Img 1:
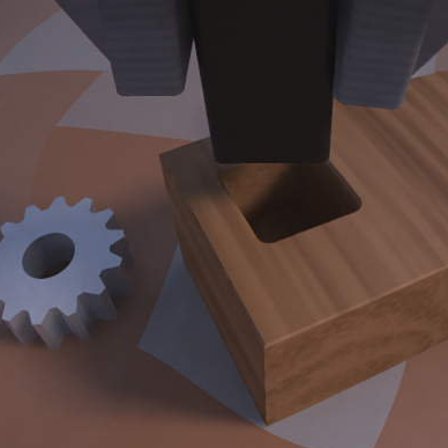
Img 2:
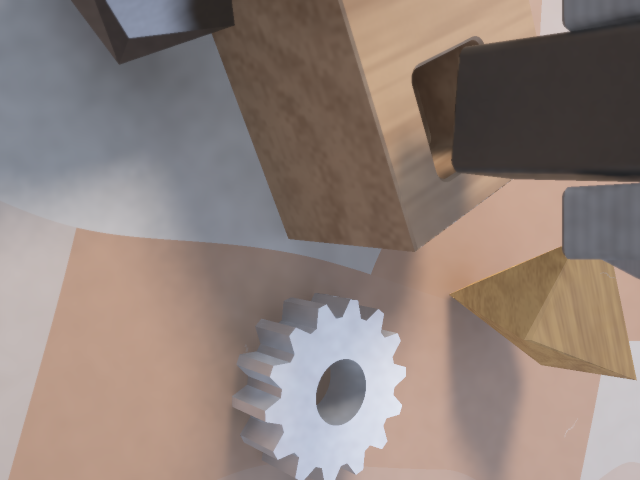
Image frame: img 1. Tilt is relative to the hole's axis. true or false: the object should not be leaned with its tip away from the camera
true
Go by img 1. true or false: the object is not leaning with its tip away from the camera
false
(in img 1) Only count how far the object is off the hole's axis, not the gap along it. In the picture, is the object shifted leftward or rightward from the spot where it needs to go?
It's shifted leftward.
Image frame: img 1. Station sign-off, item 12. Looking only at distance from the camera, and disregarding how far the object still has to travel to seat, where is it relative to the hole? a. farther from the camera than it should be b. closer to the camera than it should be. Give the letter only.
a
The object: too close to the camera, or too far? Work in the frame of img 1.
Too far
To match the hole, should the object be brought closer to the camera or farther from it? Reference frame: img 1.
Closer
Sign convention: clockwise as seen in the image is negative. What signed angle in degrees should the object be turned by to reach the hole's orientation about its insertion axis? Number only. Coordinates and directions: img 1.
27.6
